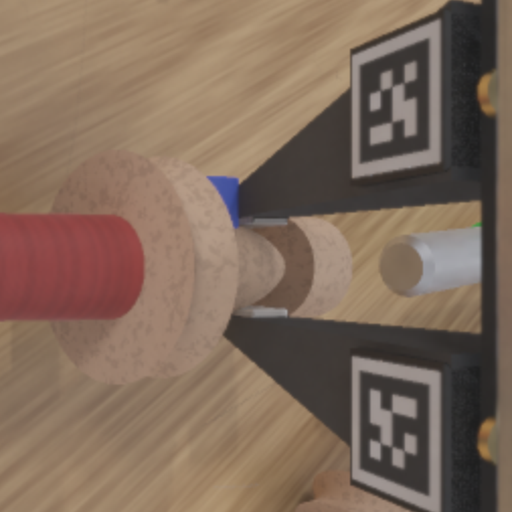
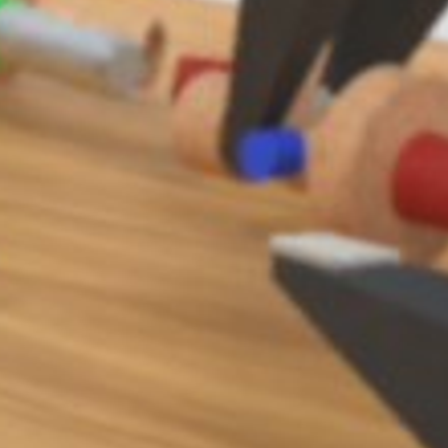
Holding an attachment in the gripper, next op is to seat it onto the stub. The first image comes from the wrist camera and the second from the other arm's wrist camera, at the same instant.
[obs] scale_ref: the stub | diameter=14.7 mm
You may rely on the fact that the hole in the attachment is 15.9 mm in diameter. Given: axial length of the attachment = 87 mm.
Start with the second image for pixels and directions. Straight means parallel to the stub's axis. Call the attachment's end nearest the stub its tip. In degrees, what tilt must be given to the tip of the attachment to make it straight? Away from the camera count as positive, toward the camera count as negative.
-6°

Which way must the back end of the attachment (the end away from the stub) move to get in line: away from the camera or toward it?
Away from the camera
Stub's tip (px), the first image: (401, 266)
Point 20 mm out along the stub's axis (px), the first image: (351, 275)
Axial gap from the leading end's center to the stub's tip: 28.1 mm
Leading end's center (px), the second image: (207, 121)
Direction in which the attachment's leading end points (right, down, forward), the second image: [-0.67, -0.13, 0.73]
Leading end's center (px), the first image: (309, 267)
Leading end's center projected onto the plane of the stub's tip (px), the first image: (383, 256)
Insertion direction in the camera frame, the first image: [0.74, -0.09, 0.66]
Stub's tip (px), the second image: (125, 69)
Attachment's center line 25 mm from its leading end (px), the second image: (294, 144)
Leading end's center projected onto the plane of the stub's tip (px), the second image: (114, 91)
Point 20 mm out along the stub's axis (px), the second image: (190, 90)

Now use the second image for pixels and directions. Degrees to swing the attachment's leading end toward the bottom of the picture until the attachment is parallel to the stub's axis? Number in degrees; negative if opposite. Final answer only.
-2

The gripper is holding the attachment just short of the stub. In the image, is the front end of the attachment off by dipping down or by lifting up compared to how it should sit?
down

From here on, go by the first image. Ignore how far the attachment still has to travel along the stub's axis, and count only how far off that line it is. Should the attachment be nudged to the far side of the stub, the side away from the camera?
No

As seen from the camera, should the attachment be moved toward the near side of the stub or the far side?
near
